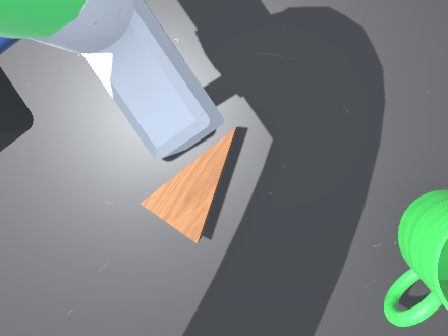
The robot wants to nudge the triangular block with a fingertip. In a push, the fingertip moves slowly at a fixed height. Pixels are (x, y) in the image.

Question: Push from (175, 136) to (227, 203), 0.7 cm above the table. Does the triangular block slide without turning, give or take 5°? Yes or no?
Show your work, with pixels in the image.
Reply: In the image, it goes mostly down.
The center of mass is at (193, 189).
The push's line passes right of the center of mass.
Pushing down, right of the center of mass, turns it clockwise.
Answer: No
